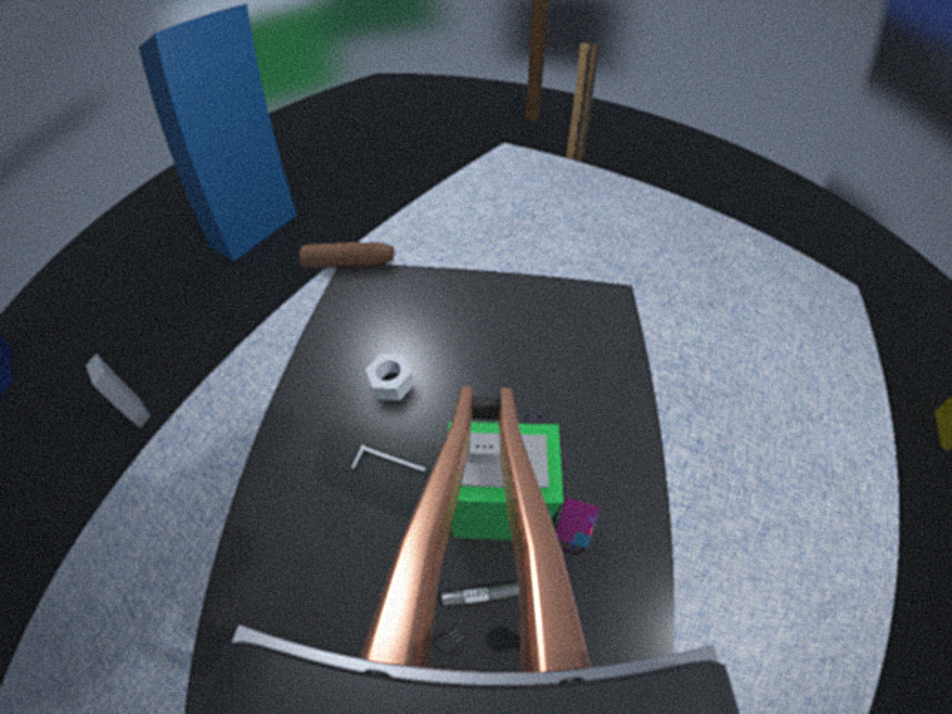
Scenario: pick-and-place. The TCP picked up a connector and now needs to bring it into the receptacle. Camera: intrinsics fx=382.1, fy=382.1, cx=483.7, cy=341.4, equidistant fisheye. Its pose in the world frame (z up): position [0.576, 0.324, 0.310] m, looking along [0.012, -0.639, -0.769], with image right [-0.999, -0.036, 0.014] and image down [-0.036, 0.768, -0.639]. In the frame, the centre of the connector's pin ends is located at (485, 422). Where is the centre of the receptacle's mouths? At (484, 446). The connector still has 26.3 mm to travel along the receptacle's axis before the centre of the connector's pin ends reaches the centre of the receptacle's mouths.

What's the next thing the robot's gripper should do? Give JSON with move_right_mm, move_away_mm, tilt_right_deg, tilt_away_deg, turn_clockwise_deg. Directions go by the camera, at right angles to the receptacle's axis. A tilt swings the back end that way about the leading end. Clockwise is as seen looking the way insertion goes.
{"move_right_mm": 0.0, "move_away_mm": -0.1, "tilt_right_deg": 0, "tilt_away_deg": 0, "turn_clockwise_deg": 0}

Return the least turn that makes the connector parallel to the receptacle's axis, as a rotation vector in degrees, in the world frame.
[0, 0, 0]

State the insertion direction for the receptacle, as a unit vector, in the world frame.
[0.00, 0.00, -1.00]

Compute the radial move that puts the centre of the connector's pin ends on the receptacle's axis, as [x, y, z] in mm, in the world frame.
[0.0, 0.1, 0.0]
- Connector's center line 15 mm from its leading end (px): (485, 405)
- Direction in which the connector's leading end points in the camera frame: [-0.02, 0.64, 0.77]
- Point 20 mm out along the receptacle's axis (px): (484, 428)
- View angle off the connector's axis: 28 deg
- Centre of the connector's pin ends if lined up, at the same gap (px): (485, 422)
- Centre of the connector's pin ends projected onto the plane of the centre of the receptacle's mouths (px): (484, 446)
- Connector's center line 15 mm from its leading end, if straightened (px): (485, 405)
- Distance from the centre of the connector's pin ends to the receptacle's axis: 0.1 mm
